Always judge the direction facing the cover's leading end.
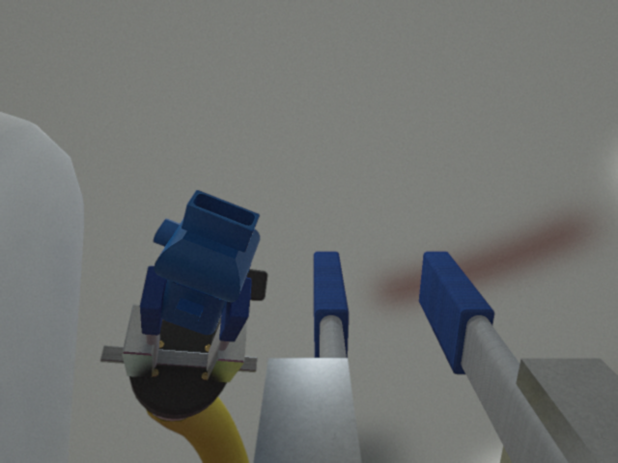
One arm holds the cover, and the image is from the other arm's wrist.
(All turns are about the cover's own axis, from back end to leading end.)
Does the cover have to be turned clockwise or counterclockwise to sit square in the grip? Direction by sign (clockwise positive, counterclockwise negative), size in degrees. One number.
-14
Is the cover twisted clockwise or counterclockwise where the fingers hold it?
Clockwise
